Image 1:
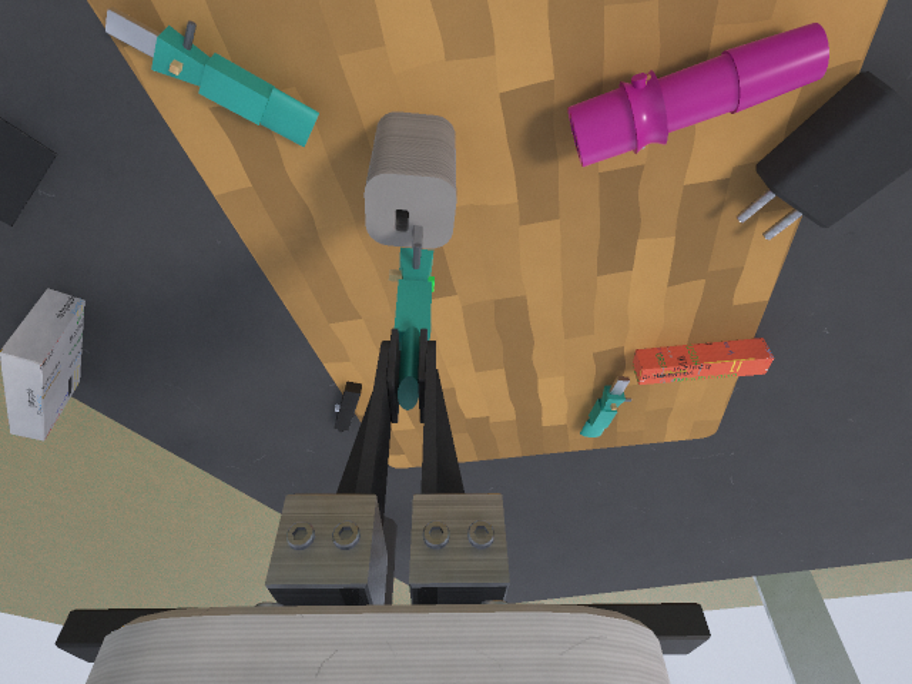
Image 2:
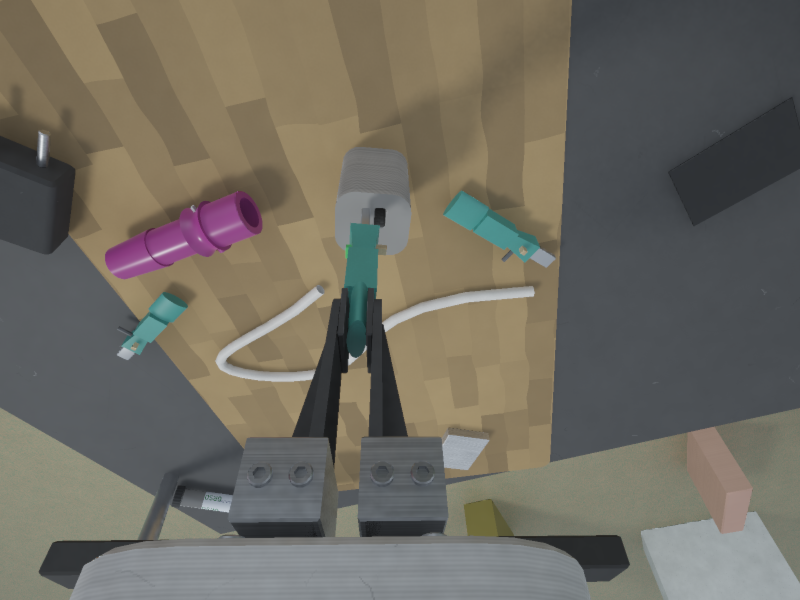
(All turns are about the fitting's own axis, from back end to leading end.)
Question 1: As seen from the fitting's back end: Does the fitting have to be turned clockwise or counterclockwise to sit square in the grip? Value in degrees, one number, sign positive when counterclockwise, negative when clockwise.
+5
